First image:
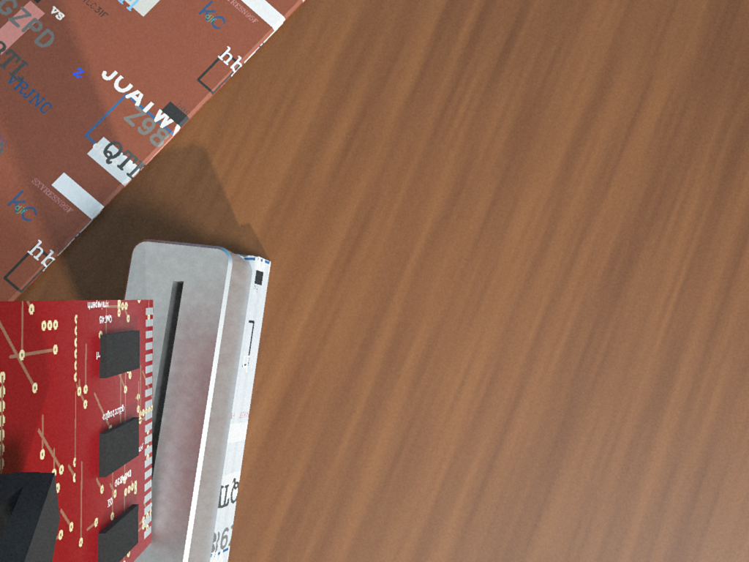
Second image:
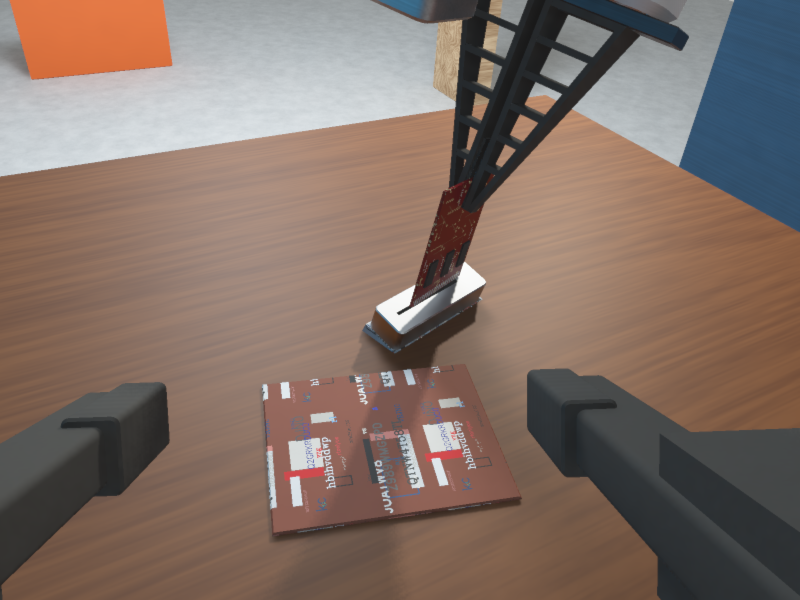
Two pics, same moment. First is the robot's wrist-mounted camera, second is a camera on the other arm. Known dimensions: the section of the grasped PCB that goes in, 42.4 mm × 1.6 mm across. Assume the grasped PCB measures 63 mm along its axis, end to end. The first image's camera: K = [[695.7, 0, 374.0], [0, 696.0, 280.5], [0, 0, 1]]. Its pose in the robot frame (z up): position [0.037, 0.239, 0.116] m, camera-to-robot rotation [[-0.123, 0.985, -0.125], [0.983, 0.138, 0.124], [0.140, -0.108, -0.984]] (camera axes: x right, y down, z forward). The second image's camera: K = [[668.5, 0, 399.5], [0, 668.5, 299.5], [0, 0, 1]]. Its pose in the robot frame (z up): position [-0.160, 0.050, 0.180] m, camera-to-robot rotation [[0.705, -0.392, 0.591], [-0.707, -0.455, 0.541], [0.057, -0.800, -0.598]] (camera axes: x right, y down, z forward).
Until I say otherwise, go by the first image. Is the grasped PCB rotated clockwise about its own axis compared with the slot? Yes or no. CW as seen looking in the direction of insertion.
No
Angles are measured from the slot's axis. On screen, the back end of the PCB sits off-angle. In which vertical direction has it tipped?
Down
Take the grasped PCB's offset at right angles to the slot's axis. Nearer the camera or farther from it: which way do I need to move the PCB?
Nearer the camera.
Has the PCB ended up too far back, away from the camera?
Yes
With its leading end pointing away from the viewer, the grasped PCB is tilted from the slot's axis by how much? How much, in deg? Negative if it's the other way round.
6
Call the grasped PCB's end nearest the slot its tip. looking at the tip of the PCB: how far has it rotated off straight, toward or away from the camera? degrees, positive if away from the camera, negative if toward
+6°
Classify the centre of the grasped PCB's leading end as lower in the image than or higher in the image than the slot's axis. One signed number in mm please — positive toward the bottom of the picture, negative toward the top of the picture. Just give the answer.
4
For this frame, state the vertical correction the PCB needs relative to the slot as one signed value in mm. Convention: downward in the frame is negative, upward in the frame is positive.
+4 mm
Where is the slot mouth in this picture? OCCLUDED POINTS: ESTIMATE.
x=159, y=397
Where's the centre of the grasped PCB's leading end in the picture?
x=148, y=420
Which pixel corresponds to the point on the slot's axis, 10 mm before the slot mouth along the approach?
x=134, y=399
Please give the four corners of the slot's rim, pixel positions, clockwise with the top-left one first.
x=173, y=280, x=183, y=281, x=145, y=520, x=134, y=519
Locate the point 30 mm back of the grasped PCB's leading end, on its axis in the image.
x=74, y=460
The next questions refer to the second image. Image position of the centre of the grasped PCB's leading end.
x=435, y=290
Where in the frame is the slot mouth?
x=428, y=296
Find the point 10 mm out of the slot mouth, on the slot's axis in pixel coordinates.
x=433, y=282
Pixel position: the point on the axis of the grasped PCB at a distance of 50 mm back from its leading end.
x=463, y=203
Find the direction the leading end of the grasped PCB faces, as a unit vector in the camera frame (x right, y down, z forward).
[-0.22, 0.77, 0.60]
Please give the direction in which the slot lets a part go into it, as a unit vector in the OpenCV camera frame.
[-0.24, 0.65, 0.72]
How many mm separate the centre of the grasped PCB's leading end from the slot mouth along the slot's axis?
3 mm
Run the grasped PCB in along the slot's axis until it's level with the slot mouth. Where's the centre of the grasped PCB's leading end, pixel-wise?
x=433, y=293
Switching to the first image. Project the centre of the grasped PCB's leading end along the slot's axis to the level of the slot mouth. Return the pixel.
x=154, y=419
